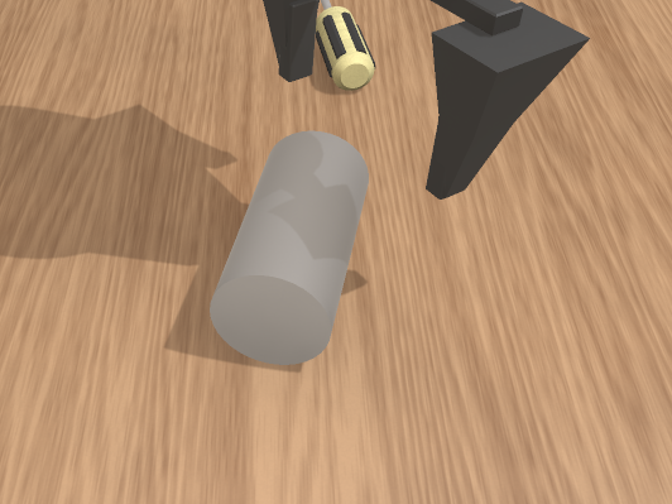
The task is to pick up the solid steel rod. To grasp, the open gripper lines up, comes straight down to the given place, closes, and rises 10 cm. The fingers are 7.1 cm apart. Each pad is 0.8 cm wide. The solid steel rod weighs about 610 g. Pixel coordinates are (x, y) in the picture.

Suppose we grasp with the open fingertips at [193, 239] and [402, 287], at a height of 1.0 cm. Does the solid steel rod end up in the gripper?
Yes
